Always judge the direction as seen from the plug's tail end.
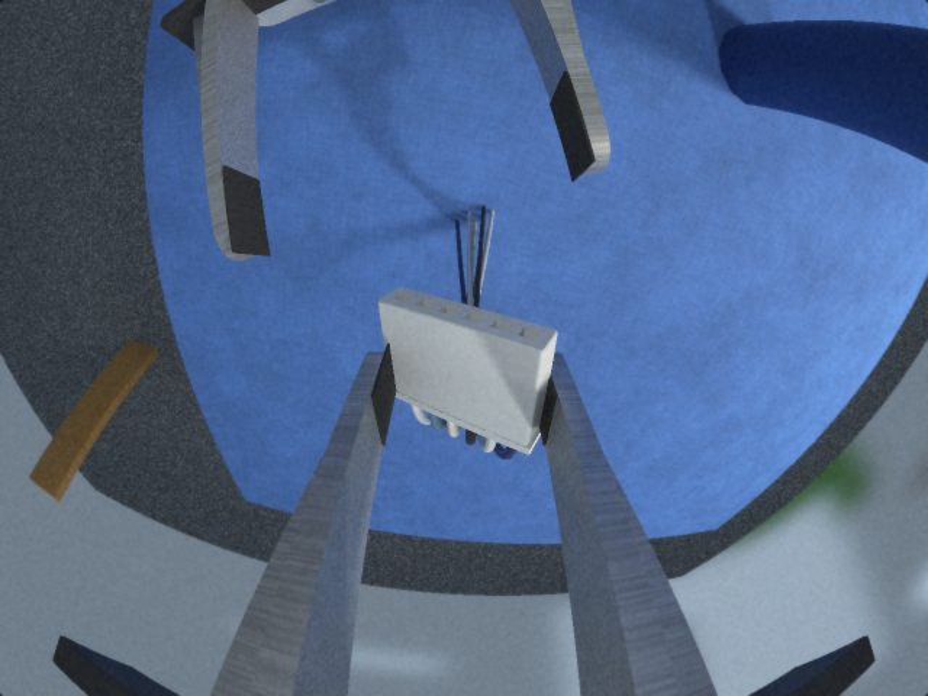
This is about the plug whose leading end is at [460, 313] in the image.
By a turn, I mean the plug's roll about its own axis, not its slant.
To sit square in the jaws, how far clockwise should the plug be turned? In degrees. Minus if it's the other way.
31
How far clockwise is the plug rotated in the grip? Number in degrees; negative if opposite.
-31
